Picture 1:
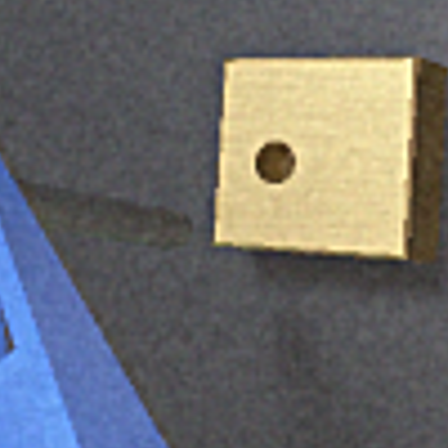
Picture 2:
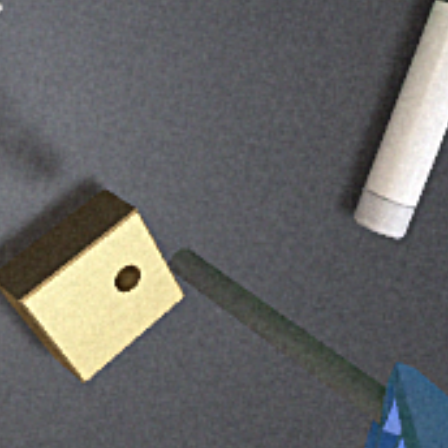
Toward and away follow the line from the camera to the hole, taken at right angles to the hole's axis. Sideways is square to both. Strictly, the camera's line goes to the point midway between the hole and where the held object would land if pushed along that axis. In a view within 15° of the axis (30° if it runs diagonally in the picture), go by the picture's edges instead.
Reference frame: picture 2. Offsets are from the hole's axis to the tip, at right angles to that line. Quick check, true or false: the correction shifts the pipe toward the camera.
False
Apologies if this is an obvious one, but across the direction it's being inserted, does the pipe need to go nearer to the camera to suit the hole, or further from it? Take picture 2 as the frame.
further
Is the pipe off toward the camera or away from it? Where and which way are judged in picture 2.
toward
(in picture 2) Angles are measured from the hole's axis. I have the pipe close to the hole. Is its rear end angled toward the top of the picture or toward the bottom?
Bottom
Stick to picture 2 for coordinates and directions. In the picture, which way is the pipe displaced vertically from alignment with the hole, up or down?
Up
